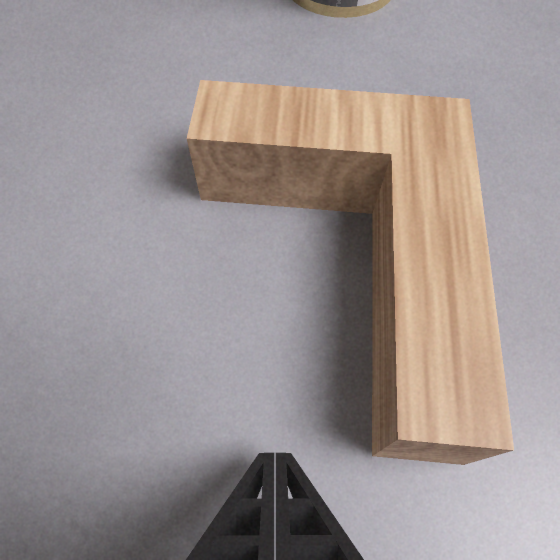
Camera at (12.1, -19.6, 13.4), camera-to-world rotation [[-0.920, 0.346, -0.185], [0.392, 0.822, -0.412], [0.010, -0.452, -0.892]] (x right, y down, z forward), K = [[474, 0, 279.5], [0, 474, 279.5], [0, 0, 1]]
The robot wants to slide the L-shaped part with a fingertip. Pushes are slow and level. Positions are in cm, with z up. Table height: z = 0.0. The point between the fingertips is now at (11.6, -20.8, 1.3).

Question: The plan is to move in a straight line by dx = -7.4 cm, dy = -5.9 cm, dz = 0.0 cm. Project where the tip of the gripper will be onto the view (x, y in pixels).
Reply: (414, 184)

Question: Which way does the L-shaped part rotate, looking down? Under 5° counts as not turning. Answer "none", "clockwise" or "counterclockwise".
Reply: counterclockwise
